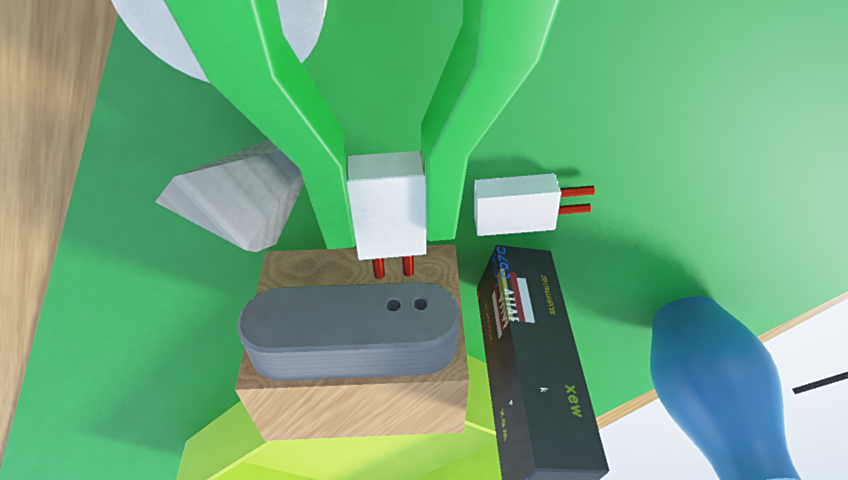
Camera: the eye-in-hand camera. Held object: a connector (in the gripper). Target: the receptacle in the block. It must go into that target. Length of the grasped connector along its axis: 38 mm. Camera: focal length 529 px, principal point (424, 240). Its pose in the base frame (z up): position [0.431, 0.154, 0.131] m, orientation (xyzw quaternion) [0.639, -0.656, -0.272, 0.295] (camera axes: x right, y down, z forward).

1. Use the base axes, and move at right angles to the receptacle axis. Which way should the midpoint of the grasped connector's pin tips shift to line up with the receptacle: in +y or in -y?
-y
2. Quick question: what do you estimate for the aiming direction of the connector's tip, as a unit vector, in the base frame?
[-1.00, 0.00, 0.00]
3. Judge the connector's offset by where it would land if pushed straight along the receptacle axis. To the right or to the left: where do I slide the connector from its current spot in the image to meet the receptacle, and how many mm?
To the right, 3.1 mm
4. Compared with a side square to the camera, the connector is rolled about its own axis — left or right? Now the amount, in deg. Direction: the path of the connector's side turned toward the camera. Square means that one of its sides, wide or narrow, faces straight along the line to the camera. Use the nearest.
0 deg
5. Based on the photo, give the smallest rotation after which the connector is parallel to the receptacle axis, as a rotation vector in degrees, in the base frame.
[0, 0, 0]
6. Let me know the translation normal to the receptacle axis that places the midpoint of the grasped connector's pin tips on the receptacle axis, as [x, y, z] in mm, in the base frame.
[0.0, -3.1, 0.0]
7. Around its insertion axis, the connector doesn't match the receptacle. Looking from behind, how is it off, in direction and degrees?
Counter-clockwise by 4°
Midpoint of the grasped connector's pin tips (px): (394, 273)
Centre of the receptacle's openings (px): (406, 303)
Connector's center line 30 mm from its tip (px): (387, 192)
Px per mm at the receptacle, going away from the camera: 2.8
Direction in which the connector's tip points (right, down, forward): [0.01, 0.68, 0.73]
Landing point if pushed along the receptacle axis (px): (396, 304)
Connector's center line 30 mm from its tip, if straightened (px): (387, 192)
